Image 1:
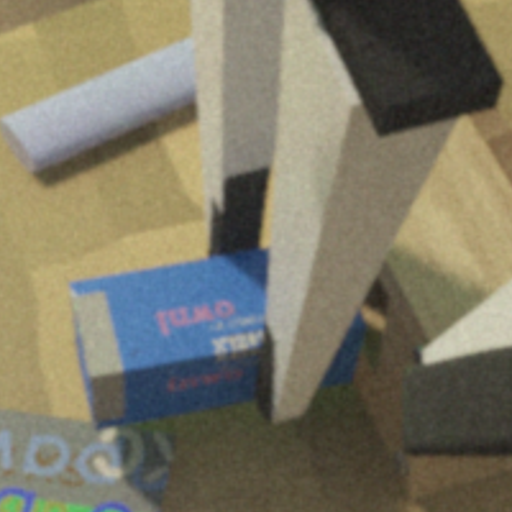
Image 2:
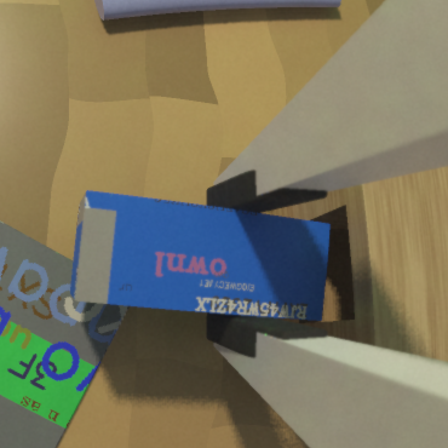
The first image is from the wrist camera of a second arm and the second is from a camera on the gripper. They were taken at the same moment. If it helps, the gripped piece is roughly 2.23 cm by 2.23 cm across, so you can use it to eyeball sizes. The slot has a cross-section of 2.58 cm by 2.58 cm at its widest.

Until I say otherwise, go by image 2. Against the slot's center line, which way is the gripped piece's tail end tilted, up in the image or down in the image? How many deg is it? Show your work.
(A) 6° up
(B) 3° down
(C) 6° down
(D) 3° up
Tip at (304, 271)
50 mm back along its center line: (103, 249)
If it were straight, that would be at (102, 272)
The difference has a component of 22.6 px up in the image
At about 4.5 px/mm, that's 22.6 / 4.5 = 5.0 mm
Its tail end leans asin(5.0 / 50) = 6° that way, so its tip points down in the image
So: A

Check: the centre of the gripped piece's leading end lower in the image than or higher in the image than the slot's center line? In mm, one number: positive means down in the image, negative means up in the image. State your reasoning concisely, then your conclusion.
Tip at (304, 271), slot at (321, 268)
Gap along the axis ≈ 2.5 mm
Pushed straight in, it lands at (312, 271)
Its miss has a component of 2.9 px down in the image
Scale that way ≈ 4.05 px/mm
Offset = 2.9 / 4.05 = 0.7 mm
So: 0.7

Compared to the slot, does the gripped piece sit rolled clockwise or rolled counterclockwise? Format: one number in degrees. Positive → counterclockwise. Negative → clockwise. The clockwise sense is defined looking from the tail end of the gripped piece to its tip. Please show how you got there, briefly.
Across its tip, its midline runs from (299, 316) to (307, 227)
Matched to the slot, that would run from (302, 316) to (304, 228)
So it's rolled about 8° clockwise
So: -8

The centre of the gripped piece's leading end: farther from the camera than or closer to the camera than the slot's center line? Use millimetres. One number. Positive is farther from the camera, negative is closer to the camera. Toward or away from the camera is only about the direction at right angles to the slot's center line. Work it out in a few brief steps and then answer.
Image 2: tip at (304, 271), slot at (321, 268)
Image 1: tip at (345, 309), slot at (358, 292)
Let g be the gap along the axis, d the offset away from image 2's camera, and s the offset downward in image 2
s ≈ 0.7 mm
In image 2 it looks 4.4 mm out along the axis: 0.85 g + 0.53 d = 4.4
In image 1 it looks 2.8 mm across the axis (down is positive): 0.51 d + 0.86 s = 2.8
Solving: g = 2.5 mm, d = 4.3 mm
So: 4.3
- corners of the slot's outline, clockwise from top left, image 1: (339, 204), (389, 296), (376, 377), (330, 288)
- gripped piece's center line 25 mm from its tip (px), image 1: (228, 330)
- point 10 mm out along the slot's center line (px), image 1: (312, 304)
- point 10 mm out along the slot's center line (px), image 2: (285, 268)
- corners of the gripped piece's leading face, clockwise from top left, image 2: (287, 229), (330, 224), (322, 320), (280, 312)
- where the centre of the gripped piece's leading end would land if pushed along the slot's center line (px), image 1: (356, 306)

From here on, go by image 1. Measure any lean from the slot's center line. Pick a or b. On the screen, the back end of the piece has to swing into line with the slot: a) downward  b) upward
a

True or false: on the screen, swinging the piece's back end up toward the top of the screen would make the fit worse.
True

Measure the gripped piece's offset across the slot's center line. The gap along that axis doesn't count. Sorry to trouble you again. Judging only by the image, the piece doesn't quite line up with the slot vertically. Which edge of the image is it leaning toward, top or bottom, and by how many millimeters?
Bottom, 2.8 mm

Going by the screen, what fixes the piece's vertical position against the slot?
Bring it higher
